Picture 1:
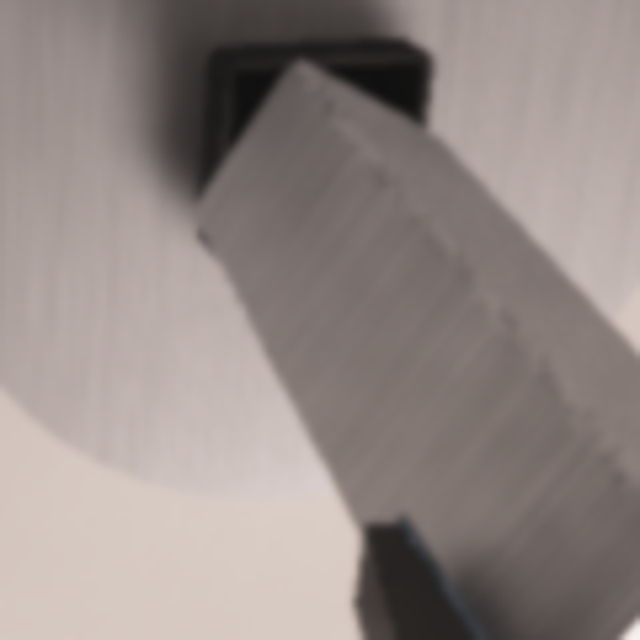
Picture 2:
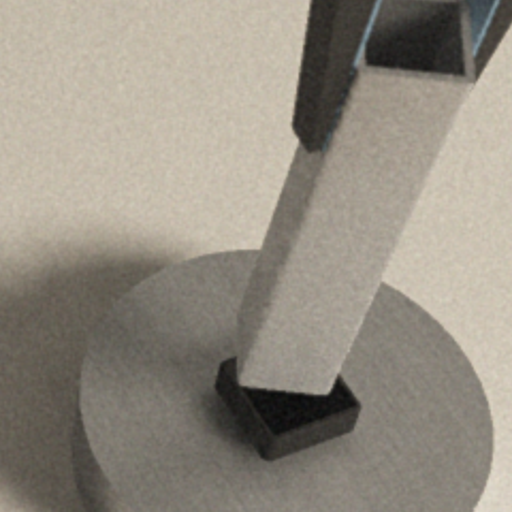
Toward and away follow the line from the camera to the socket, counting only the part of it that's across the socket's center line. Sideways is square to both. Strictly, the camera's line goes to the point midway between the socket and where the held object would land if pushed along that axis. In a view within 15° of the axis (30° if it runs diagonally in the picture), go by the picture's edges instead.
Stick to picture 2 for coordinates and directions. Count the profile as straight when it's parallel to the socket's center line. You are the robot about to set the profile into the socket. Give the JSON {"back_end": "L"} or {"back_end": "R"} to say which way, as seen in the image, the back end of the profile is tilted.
{"back_end": "R"}

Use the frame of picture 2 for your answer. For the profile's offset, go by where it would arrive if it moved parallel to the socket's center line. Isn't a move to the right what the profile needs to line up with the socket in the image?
Yes

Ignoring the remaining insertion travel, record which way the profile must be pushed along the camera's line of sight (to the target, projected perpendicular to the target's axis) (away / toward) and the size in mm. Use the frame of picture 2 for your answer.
Away, 2 mm

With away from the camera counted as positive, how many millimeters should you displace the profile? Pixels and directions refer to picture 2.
2 mm

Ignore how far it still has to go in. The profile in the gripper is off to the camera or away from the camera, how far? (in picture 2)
To the camera, 2 mm.

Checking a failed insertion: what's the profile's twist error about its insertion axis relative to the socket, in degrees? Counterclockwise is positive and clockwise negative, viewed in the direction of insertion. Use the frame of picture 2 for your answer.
-30°

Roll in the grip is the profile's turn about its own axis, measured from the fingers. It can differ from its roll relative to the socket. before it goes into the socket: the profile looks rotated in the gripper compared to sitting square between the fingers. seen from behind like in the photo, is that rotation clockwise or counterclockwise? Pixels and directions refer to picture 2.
clockwise

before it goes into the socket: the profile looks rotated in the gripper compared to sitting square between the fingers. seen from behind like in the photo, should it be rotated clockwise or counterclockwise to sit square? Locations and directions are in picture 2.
counterclockwise

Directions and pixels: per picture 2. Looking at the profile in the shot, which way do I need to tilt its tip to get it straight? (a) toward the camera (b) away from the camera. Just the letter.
a

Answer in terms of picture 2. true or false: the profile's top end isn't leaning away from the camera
true
